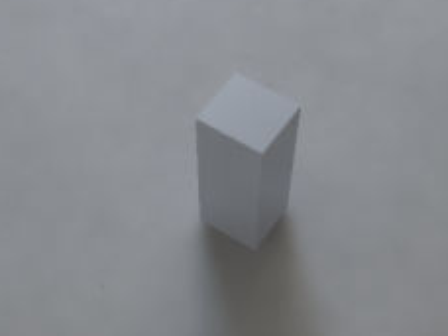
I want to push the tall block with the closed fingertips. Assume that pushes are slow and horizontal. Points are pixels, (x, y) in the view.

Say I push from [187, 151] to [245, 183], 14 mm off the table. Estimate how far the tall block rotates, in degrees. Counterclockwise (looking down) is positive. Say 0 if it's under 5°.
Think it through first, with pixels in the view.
In the view, it goes mostly right.
The center of mass is at [245, 167]. Projected to the push's height, it's at [244, 195].
The push's line passes above the center of mass.
Pushing right, above the center of mass, turns it clockwise.
Answer: -40
